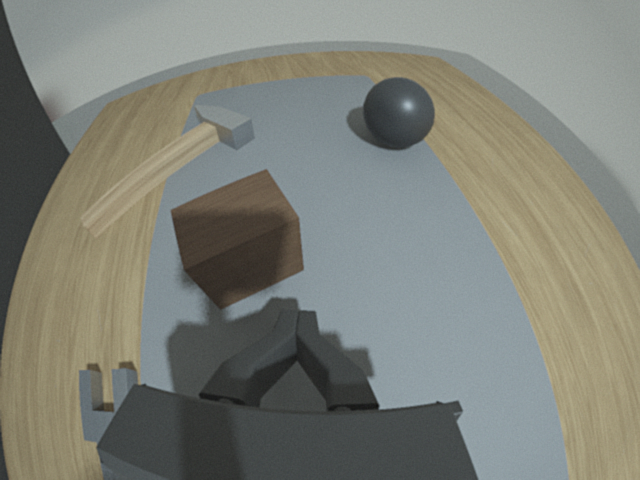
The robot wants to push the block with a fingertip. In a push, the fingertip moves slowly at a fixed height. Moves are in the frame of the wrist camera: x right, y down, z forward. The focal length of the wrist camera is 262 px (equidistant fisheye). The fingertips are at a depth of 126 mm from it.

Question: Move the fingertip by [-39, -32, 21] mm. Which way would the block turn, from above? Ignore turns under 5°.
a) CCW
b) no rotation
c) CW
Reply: c
